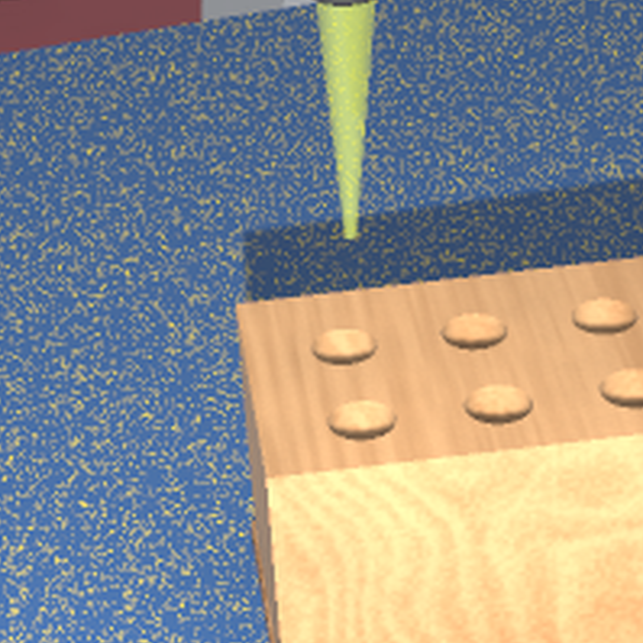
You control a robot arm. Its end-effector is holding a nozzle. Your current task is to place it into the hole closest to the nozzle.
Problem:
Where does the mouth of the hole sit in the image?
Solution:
(362, 420)

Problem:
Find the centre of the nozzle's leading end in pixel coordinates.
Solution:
(350, 236)

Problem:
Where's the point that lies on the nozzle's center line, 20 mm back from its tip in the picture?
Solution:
(348, 145)

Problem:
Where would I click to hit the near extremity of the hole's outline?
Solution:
(363, 440)

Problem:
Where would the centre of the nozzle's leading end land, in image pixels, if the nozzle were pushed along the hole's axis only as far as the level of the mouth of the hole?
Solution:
(360, 403)

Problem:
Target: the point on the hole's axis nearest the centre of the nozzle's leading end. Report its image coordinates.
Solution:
(352, 252)

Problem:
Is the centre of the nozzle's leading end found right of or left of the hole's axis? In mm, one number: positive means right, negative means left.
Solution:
-0.2

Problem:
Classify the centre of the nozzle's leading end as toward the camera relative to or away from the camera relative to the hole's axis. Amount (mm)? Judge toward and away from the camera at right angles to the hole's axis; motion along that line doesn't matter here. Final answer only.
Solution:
6.2 mm away

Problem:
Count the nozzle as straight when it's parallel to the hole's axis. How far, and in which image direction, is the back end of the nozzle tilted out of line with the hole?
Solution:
2° to the right

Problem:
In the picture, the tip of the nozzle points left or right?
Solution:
left

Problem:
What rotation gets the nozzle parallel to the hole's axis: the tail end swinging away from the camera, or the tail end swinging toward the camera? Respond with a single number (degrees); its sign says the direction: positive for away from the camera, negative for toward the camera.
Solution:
-1

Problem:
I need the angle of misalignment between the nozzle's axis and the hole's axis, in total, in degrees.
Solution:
2
